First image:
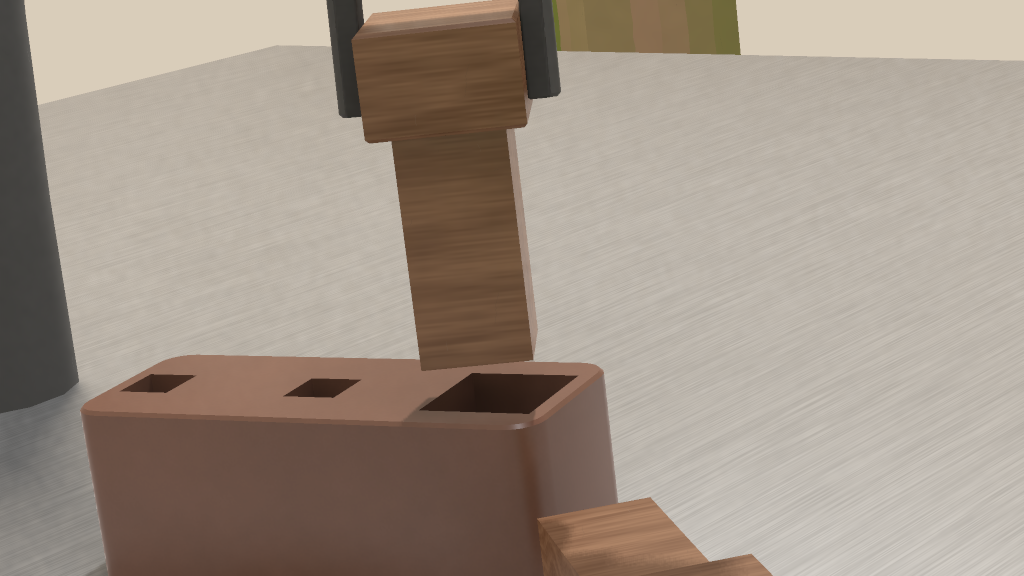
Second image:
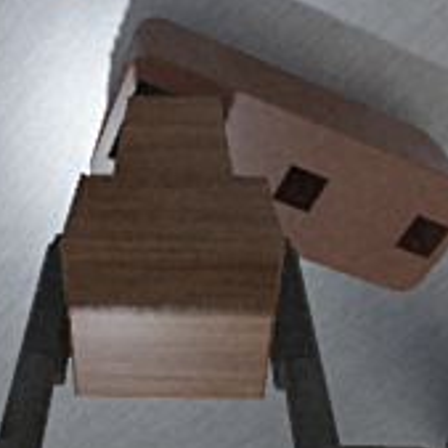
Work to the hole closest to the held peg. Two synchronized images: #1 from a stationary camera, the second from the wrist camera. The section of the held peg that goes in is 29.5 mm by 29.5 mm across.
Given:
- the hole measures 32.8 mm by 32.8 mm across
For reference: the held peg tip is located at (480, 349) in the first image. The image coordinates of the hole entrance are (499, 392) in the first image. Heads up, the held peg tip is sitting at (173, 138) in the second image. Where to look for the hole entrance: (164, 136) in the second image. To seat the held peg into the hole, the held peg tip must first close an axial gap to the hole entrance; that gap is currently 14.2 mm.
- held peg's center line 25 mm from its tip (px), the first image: (469, 259)
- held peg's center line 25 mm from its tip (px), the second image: (172, 174)
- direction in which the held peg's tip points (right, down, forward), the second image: [0.01, -0.50, 0.87]
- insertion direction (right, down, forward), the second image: [0.01, -0.50, 0.87]
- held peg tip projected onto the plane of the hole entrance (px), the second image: (173, 121)
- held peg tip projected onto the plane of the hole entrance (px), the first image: (487, 400)
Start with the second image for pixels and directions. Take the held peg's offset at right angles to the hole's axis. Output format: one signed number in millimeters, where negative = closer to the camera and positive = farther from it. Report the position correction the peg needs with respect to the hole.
6.0
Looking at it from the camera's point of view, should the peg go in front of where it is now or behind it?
behind
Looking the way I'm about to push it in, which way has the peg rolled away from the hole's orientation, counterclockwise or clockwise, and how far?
Counterclockwise, 22°.
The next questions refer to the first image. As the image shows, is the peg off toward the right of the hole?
No
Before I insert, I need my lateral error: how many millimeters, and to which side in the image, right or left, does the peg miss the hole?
3.6 mm, left
